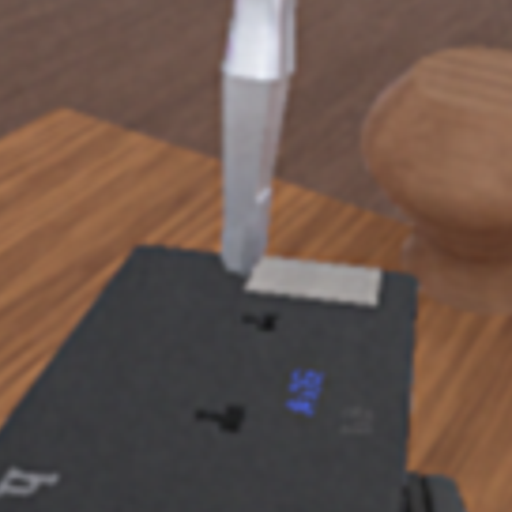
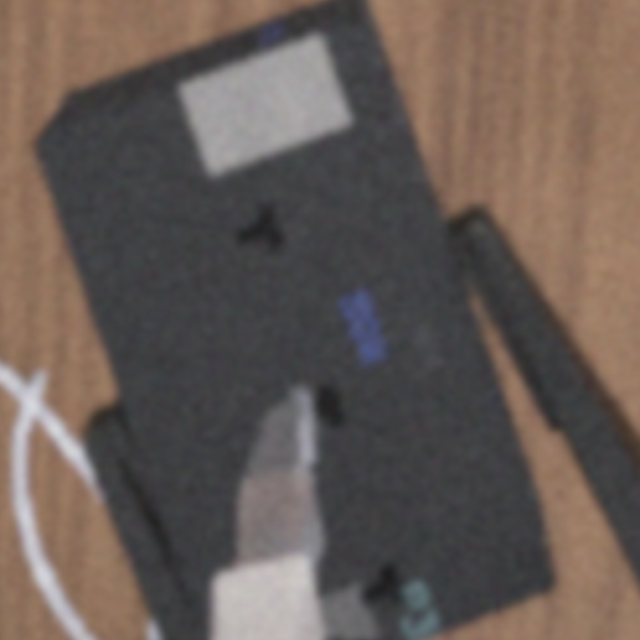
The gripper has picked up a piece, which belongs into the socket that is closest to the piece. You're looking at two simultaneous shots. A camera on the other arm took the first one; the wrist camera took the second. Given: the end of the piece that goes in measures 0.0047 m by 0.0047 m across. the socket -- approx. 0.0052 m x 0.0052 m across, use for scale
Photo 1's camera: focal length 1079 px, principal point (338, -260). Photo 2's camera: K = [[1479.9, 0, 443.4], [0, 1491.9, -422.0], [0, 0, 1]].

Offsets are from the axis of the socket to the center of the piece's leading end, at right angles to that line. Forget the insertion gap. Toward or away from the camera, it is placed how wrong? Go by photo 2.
Too much toward the camera
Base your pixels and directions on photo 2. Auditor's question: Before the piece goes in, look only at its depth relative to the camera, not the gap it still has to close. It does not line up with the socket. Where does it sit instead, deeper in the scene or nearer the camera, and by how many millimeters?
Nearer the camera, 7 mm
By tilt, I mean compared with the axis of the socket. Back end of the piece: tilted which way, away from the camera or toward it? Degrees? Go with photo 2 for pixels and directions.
Toward the camera, 2°
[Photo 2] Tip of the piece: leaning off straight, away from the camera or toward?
Away
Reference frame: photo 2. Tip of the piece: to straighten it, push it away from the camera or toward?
Toward
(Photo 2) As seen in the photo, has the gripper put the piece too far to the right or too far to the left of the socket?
It has put it too far to the left.
